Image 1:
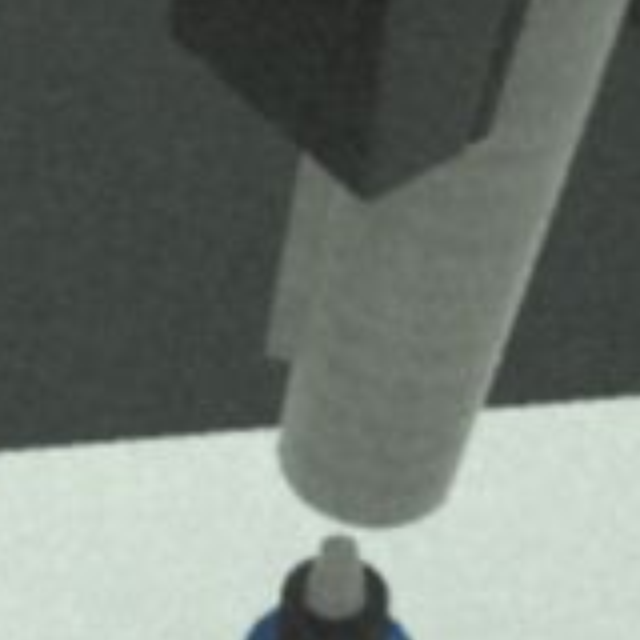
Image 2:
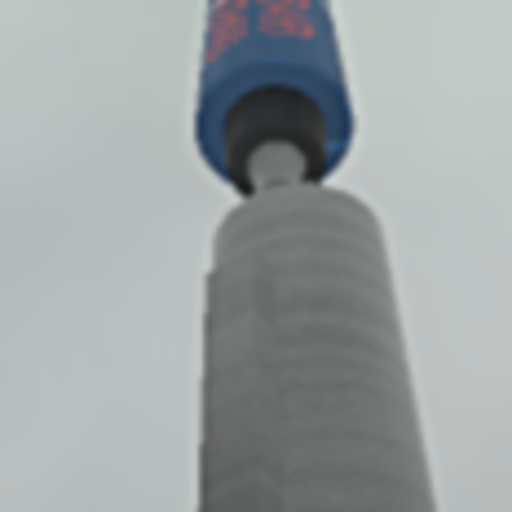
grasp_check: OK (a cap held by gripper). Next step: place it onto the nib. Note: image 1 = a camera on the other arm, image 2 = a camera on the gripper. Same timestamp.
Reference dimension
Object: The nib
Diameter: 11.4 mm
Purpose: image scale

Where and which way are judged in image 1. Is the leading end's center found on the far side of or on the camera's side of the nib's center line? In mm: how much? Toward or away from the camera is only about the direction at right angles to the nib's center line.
Far side, 1 mm

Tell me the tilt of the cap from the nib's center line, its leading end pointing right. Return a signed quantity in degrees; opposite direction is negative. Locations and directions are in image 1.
-6.4

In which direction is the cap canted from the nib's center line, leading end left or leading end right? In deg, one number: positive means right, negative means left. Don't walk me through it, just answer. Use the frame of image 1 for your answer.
-6.4

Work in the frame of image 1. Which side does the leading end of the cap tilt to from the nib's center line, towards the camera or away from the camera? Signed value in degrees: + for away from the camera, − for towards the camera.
+5.2

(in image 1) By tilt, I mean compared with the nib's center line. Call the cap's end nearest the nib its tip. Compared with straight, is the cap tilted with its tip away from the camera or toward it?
It's tilted with its tip away from the camera.
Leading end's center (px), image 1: (365, 458)
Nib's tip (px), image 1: (339, 547)
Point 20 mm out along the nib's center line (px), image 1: (354, 383)
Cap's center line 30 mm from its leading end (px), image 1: (441, 191)
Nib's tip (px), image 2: (277, 193)
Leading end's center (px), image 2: (298, 249)
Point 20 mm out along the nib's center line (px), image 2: (282, 294)
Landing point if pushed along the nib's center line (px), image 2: (294, 198)
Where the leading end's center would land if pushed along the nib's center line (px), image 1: (357, 542)

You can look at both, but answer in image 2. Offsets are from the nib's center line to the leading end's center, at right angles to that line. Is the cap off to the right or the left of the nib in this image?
The right
